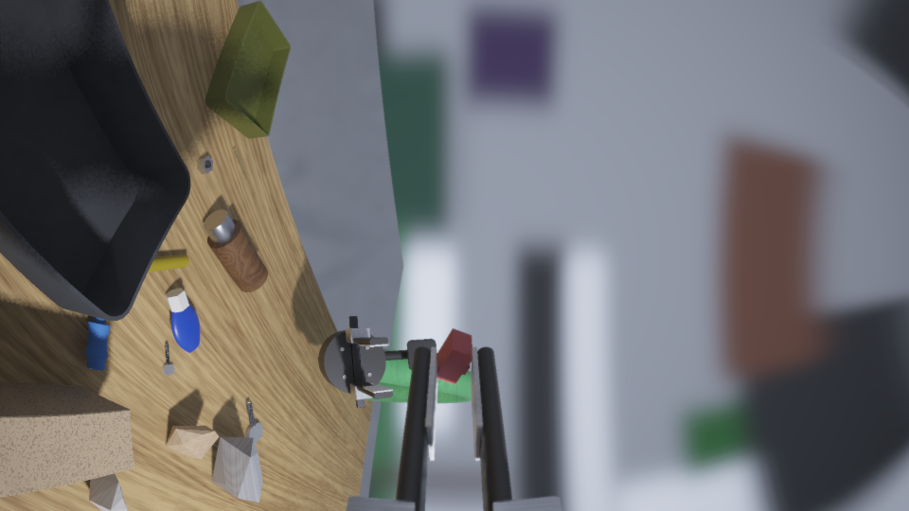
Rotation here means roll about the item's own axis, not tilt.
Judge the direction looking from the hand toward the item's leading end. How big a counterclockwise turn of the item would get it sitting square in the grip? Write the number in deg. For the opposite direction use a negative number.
26
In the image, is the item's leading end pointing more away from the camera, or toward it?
away
